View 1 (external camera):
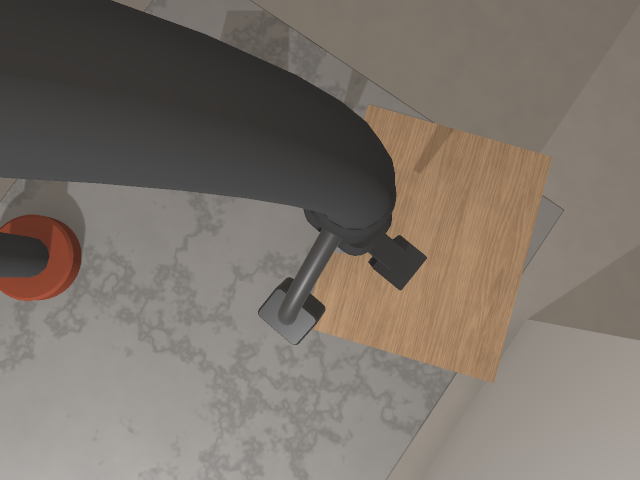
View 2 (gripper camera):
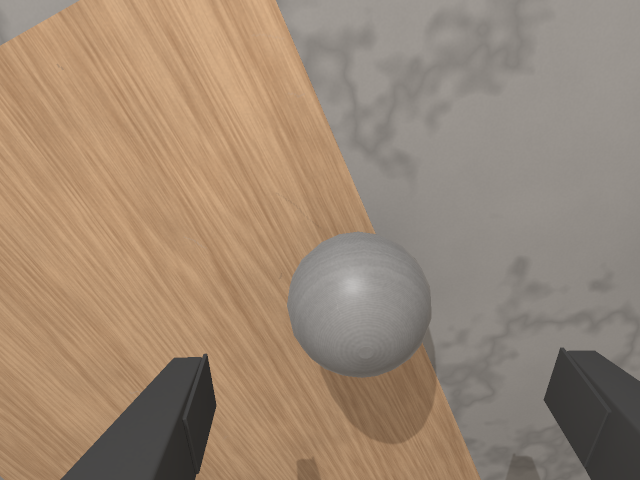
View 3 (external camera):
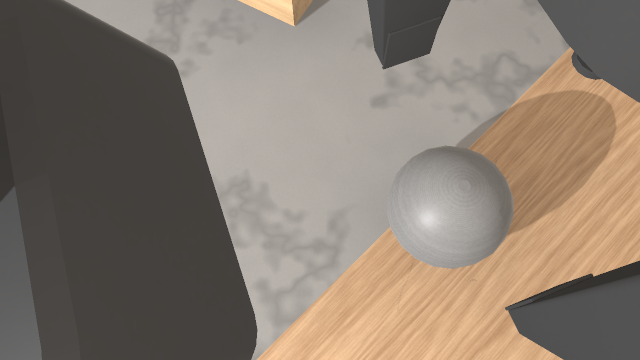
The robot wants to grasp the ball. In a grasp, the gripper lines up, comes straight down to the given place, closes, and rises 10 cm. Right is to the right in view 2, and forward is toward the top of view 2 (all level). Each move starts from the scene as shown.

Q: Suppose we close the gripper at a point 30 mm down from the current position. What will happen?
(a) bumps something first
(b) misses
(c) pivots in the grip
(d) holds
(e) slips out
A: d

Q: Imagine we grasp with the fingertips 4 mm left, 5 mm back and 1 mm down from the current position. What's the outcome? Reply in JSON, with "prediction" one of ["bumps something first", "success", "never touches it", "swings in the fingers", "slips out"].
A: {"prediction": "never touches it"}

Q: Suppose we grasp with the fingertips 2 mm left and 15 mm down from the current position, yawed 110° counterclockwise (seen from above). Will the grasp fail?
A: Yes.

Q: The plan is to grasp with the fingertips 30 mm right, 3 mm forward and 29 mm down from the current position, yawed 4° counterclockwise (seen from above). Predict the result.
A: A finger hits the ball on the way in.

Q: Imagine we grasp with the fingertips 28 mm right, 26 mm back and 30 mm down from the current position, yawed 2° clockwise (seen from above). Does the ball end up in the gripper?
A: No.

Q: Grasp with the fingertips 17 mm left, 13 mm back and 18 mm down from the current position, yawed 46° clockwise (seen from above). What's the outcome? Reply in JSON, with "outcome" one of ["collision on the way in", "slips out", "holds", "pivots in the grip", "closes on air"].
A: {"outcome": "slips out"}
